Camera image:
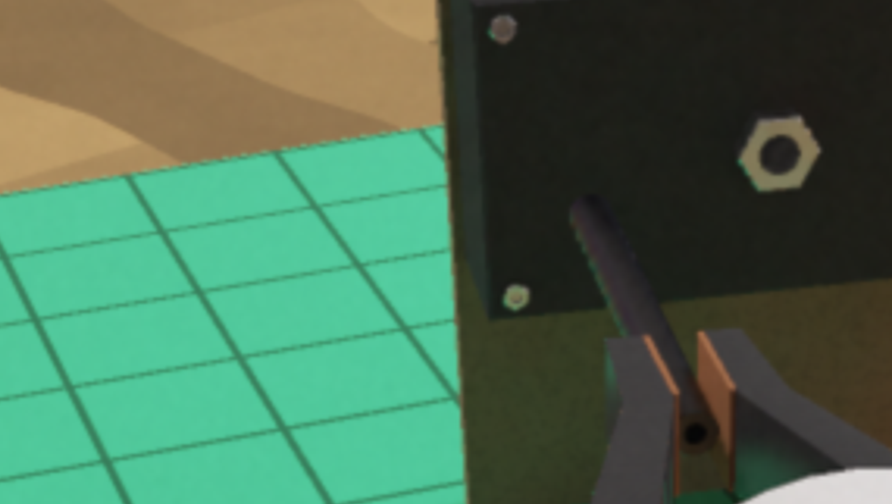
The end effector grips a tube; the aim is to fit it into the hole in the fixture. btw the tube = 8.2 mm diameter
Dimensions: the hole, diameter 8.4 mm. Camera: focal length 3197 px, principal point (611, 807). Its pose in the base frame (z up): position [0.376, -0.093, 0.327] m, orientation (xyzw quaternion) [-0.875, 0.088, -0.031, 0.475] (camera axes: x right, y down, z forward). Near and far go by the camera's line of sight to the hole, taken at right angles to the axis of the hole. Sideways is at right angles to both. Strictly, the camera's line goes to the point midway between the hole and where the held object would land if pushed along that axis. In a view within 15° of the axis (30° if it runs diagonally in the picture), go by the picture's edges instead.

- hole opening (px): (779, 155)
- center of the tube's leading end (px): (590, 214)
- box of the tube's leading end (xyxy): [569, 194, 612, 235]
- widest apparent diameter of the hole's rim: 44 px
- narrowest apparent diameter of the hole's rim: 39 px
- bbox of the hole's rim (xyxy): [758, 134, 800, 175]
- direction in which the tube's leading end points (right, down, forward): [-0.19, -0.53, 0.82]
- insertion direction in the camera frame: [-0.18, -0.53, 0.83]
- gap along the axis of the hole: 26.5 mm
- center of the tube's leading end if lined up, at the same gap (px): (811, 206)
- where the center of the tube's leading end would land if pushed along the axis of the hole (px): (566, 162)

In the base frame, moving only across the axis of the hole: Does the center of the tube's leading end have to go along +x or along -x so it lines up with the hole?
+x

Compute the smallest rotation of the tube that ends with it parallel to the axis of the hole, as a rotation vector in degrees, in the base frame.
[0, 0, 0]

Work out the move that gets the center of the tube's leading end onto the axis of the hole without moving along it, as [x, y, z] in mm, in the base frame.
[42.1, 0.0, -2.7]

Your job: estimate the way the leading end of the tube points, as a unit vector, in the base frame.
[0.00, 1.00, 0.00]

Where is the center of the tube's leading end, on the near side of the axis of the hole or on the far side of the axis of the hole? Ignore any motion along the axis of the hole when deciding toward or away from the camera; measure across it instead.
near side
